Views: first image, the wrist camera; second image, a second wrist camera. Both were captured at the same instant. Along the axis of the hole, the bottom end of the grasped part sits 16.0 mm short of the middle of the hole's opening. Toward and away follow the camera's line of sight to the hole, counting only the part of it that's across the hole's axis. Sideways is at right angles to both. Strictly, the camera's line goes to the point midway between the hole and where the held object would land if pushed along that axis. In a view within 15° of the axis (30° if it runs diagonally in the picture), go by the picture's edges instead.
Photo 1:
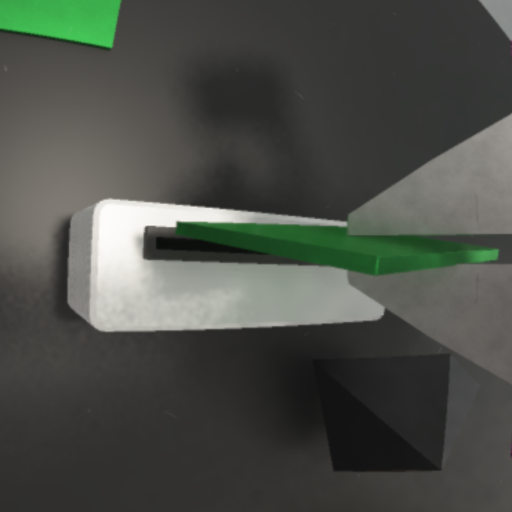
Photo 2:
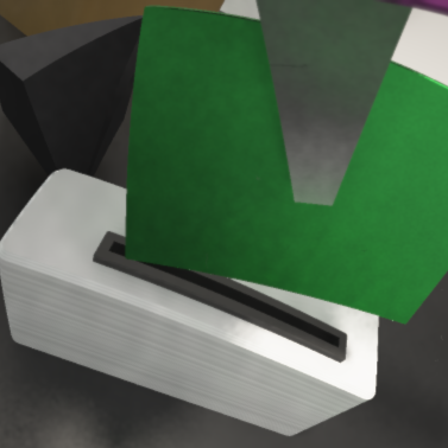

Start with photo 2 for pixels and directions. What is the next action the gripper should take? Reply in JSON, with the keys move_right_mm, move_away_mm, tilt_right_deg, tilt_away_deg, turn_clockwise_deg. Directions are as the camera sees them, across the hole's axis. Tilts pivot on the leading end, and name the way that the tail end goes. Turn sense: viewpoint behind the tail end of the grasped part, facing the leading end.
{"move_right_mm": -6.1, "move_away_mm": 3.6, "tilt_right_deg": 16, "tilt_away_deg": -3, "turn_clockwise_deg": 3}
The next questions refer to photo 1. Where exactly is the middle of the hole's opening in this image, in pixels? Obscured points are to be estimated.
(258, 248)
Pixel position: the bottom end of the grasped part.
(274, 229)
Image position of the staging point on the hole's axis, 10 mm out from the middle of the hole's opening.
(275, 248)
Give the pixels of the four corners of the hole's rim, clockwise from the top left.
(156, 236), (339, 247), (339, 258), (155, 249)
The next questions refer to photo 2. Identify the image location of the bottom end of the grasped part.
(273, 283)
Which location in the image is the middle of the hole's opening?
(232, 293)
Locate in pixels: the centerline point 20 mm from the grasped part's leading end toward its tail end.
(299, 214)
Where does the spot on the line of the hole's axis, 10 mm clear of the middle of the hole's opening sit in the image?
(248, 273)
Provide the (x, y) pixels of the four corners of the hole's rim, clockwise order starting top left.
(113, 241), (339, 337), (338, 347), (108, 250)
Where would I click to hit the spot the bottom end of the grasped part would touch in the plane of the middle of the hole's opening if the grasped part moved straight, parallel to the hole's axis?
(244, 316)
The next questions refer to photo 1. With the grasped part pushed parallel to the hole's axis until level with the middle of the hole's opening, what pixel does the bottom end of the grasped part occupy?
(246, 231)
